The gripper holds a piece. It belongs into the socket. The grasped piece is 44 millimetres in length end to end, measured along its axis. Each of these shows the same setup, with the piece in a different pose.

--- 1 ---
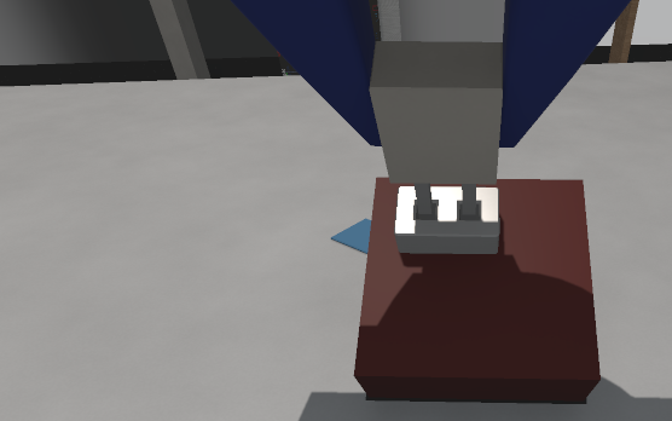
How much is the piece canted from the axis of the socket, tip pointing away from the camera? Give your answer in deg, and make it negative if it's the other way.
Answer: 0
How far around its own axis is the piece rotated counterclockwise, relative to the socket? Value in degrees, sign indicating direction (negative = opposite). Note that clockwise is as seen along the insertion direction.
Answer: 0
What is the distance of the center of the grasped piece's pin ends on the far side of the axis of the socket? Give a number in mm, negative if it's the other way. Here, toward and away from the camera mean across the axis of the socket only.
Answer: 0.0
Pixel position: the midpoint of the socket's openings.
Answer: [447, 210]
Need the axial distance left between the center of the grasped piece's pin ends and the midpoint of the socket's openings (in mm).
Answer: 0.4 mm

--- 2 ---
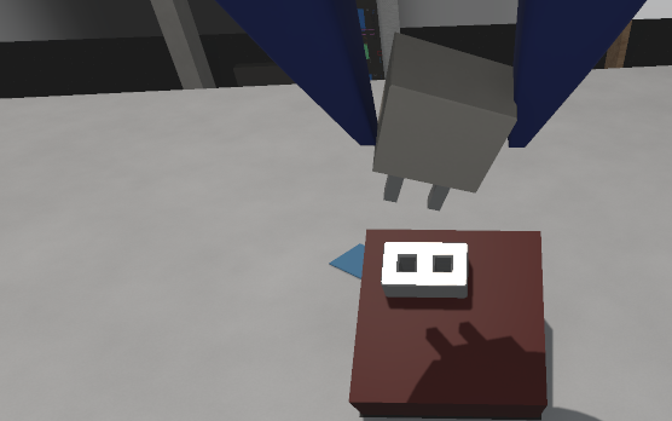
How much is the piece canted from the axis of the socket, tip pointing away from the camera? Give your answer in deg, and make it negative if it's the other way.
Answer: +6
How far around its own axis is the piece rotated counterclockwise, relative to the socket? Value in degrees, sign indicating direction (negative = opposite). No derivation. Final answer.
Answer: 0
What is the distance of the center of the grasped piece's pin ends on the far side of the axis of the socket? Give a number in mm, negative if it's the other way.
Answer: +2.3
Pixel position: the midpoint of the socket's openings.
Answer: [424, 263]
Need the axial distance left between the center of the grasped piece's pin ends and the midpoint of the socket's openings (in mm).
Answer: 31.3 mm

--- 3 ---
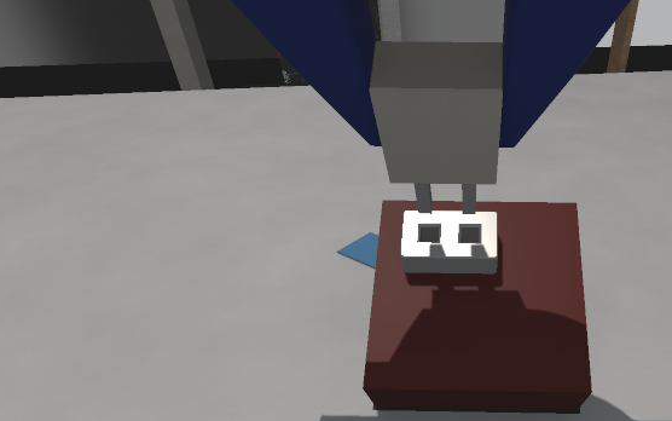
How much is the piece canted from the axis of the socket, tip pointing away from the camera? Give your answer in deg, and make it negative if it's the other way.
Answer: 0
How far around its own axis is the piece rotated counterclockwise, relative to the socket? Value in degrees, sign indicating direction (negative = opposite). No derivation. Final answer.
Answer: 0
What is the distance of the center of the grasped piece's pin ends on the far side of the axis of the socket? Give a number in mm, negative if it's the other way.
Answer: +0.4
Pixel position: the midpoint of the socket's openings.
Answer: [449, 233]
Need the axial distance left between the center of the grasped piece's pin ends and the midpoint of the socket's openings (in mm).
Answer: 10.9 mm

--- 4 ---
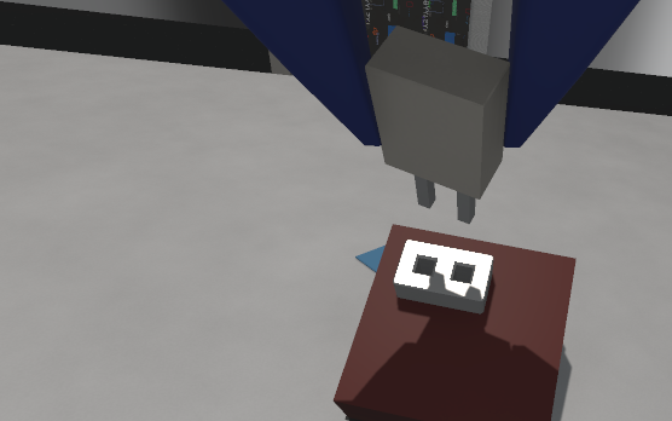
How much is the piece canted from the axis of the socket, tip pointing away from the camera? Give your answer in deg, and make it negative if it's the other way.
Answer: 0
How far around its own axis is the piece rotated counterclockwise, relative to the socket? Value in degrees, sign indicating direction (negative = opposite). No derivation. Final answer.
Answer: -13
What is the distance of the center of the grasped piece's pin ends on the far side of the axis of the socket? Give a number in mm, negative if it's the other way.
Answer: +6.4
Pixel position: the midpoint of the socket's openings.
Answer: [443, 268]
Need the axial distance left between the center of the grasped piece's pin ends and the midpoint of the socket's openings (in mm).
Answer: 20.4 mm

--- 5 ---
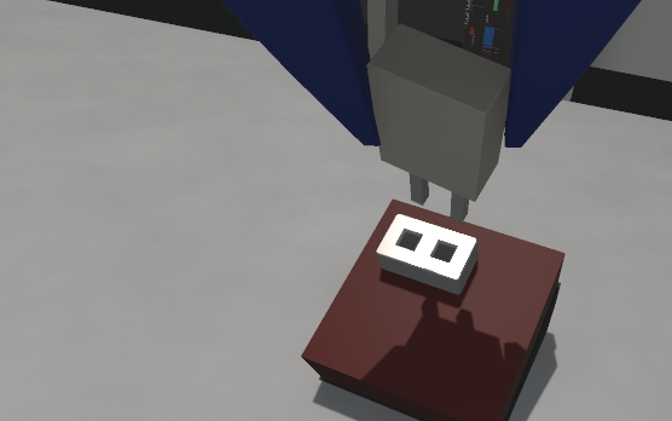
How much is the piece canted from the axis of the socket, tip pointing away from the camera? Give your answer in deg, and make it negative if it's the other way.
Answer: +4
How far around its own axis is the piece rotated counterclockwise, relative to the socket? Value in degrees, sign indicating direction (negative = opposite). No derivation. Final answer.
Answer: -3
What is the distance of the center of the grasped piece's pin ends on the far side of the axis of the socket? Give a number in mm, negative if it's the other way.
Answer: -2.1
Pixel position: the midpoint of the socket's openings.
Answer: [426, 245]
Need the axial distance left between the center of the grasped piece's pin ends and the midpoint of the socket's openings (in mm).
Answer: 19.4 mm

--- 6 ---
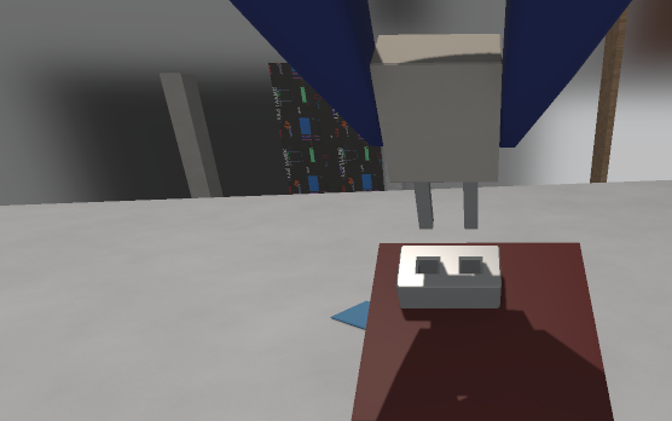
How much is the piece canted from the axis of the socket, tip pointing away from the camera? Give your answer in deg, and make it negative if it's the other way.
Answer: 0
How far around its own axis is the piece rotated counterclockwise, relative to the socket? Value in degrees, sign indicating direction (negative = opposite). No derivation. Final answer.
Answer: -1
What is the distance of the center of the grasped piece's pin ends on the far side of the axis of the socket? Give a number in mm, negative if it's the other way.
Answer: +4.9
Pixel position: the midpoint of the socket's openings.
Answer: [449, 265]
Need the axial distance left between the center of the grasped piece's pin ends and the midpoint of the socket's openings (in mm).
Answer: 10.2 mm

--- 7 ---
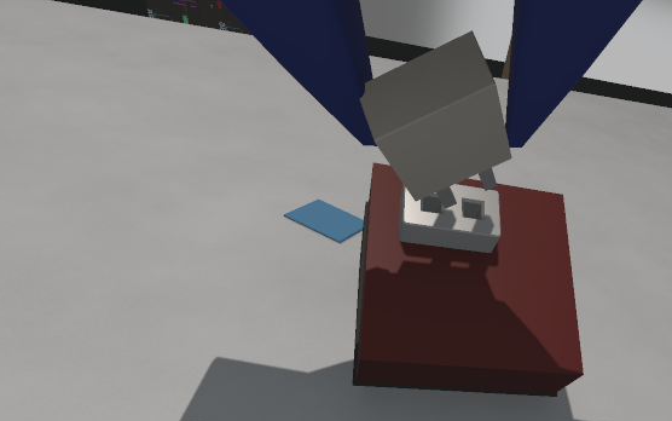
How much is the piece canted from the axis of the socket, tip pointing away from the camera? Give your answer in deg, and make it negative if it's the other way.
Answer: +21
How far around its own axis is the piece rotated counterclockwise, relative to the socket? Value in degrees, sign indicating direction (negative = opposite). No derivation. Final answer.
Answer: +19
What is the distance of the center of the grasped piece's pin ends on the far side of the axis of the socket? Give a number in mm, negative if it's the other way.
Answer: +1.2
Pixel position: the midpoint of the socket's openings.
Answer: [453, 205]
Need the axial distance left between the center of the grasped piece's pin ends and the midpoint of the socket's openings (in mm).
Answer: 6.5 mm
